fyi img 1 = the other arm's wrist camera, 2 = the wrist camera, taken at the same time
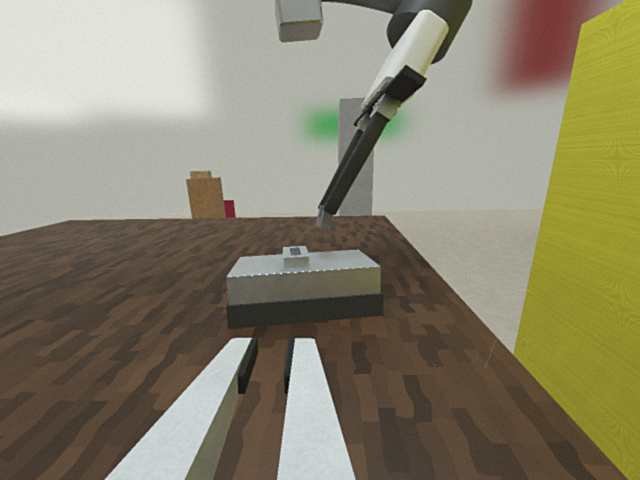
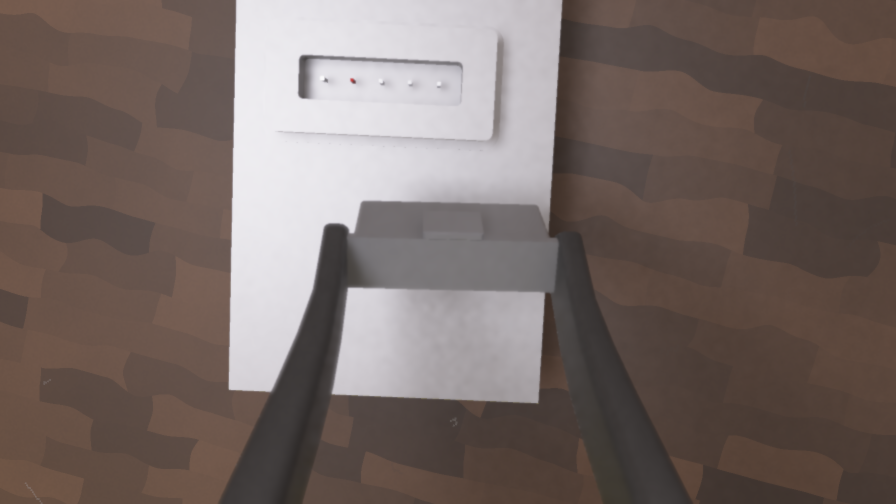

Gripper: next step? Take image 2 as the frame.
Swing the held object's tail end 16 degrees toward the top of the picture, pivoting on its leading end. Move the held object 13.8 mm to the left and 27.9 mm toward the top of the picture. Then push it straight in.
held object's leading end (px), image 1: (321, 227)
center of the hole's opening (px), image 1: (295, 251)
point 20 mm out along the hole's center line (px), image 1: (293, 229)
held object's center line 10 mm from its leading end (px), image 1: (324, 216)
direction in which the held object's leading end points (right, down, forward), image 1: [-0.23, 0.97, 0.11]
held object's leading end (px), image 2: (449, 223)
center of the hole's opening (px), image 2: (380, 80)
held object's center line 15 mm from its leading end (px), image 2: (451, 253)
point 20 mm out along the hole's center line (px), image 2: (373, 70)
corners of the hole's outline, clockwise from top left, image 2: (298, 54), (463, 61), (461, 106), (297, 98)
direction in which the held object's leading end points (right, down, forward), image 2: [-0.02, -0.37, 0.93]
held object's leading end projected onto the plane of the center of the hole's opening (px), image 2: (447, 216)
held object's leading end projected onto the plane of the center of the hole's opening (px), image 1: (322, 246)
